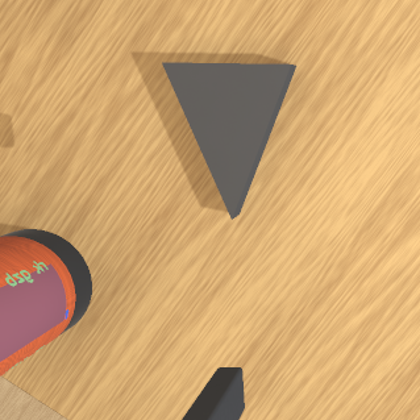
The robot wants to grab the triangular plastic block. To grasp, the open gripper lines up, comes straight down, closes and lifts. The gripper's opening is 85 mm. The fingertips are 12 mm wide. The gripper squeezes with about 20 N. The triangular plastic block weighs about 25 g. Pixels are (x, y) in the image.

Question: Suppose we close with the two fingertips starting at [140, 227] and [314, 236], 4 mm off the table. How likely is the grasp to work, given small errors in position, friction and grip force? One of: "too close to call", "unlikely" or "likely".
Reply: unlikely
